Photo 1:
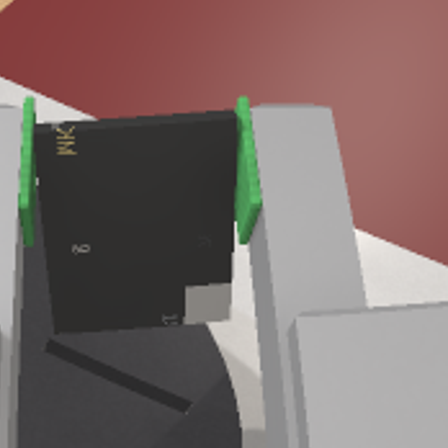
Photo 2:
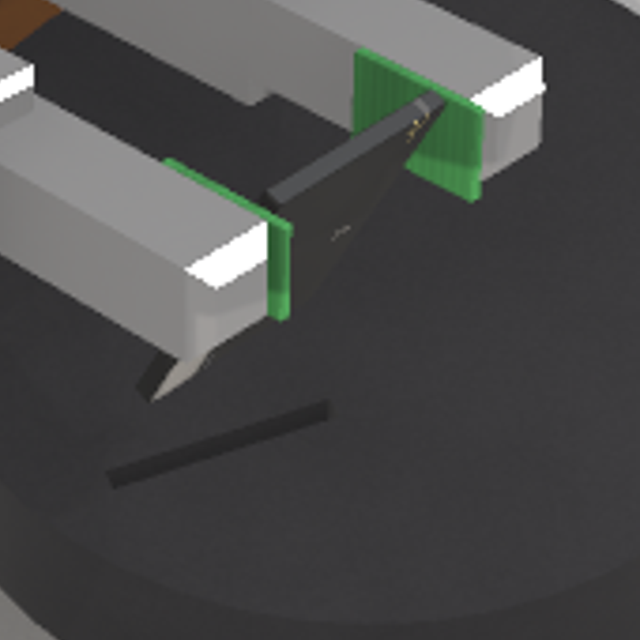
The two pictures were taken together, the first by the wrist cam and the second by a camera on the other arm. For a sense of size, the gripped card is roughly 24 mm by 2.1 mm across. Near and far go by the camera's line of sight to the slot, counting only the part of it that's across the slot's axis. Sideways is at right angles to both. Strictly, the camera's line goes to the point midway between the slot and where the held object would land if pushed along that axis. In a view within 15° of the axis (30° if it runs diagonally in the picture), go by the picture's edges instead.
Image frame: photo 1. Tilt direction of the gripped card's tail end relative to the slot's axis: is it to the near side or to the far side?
far side
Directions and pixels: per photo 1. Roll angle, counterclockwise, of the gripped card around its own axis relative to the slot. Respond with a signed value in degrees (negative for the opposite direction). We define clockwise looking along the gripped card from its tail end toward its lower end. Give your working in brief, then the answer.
Across its lower end, its midline runs from [54, 330] to [228, 316]
Matched to the slot, that would run from [61, 306] to [227, 340]
So it's rolled about 24° counterclockwise
So: 24
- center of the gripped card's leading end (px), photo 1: [142, 324]
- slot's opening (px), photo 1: [117, 376]
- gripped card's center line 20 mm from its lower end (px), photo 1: [138, 205]
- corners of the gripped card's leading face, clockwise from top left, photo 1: [54, 325], [227, 311], [230, 321], [54, 335]
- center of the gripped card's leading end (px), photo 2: [223, 343]
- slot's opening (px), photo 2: [222, 443]
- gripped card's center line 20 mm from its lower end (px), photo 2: [305, 223]
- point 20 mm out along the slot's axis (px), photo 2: [224, 316]
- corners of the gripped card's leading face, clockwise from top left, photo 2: [133, 388], [295, 284], [310, 299], [148, 405]
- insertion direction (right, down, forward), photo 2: [0.03, 0.64, 0.77]
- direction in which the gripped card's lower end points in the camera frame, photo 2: [-0.34, 0.56, 0.75]
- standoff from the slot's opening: 16.1 mm
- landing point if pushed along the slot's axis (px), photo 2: [222, 444]
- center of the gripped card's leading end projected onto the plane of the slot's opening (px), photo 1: [117, 376]
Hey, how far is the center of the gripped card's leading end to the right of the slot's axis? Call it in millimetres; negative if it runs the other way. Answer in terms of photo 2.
0.0
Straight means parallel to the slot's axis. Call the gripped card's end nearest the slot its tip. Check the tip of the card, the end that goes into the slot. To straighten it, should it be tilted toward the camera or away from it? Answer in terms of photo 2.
Toward the camera
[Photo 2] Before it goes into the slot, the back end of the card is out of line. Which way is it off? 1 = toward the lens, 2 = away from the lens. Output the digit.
1
